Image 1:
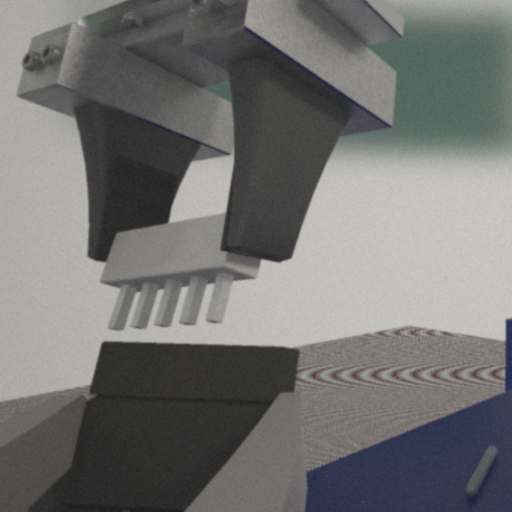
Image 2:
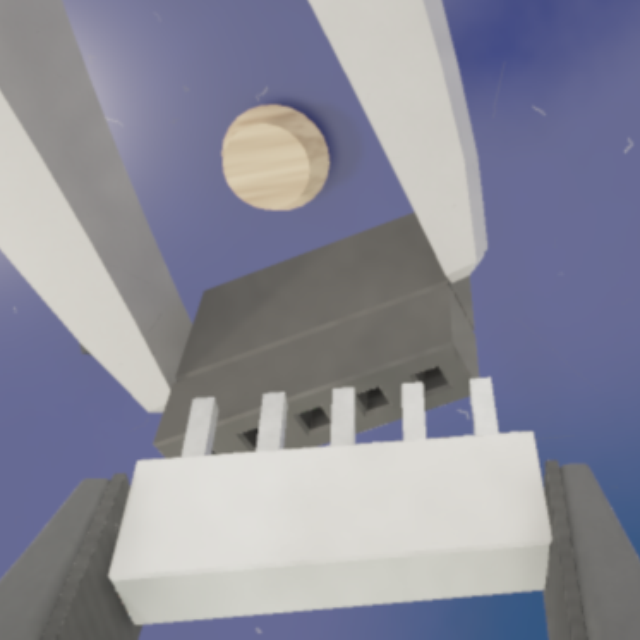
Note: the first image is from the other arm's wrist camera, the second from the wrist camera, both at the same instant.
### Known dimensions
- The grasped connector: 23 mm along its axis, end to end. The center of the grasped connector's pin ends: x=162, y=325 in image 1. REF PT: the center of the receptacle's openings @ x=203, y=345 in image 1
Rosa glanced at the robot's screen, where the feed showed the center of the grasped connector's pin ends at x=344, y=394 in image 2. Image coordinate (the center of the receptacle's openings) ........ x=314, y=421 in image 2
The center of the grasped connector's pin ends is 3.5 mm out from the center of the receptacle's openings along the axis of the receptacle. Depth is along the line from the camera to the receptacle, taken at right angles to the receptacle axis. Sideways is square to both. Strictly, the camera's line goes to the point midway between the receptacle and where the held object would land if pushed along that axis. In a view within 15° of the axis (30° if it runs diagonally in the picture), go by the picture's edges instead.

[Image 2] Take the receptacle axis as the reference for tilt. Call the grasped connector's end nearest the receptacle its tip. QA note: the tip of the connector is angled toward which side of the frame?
Left
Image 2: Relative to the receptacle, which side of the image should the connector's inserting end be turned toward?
Right
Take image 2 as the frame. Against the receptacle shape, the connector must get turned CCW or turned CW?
CCW
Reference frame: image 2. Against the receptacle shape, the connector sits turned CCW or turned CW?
CW
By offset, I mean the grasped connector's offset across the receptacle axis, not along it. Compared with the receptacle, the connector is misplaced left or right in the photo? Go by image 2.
Right
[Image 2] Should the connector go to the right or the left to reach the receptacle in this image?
The left
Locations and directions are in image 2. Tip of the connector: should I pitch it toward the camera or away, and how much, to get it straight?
Away, 5.2°
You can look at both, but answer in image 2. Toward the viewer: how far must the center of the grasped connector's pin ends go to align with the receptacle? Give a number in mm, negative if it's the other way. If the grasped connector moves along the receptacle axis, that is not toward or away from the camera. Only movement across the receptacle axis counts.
-8.4
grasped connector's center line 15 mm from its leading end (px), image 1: x=180, y=261
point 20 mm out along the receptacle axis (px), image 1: x=220, y=259
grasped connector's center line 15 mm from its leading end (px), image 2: x=341, y=508
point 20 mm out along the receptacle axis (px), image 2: x=296, y=561
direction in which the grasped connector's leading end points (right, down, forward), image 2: [-0.09, -0.63, 0.77]
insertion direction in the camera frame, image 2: [-0.05, -0.55, 0.83]
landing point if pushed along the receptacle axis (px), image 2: x=346, y=374
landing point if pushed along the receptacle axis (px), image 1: x=158, y=342
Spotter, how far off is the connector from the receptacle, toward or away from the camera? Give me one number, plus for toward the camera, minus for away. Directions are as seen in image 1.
+0.9 mm
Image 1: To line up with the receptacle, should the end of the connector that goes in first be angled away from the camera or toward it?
away
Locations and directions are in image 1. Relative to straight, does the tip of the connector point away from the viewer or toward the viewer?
toward
